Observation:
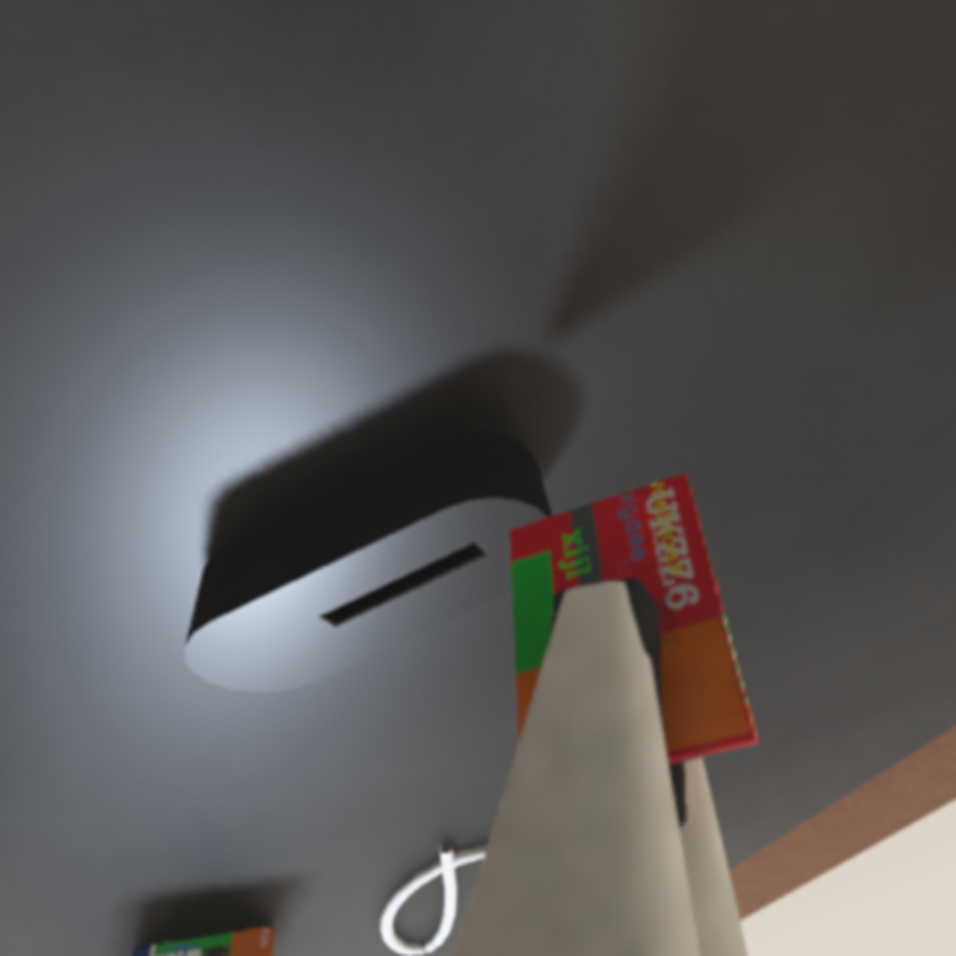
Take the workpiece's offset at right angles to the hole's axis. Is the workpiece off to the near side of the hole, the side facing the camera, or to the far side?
near
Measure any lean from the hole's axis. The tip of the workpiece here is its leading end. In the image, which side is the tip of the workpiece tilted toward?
Right
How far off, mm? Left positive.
-27 mm
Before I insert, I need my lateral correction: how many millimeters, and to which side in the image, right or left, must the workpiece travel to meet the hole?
27 mm, left
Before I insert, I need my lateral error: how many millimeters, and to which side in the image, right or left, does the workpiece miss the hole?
27 mm, right
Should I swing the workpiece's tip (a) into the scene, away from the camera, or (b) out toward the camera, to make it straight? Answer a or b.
a
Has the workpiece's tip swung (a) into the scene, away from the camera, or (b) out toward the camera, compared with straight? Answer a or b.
b
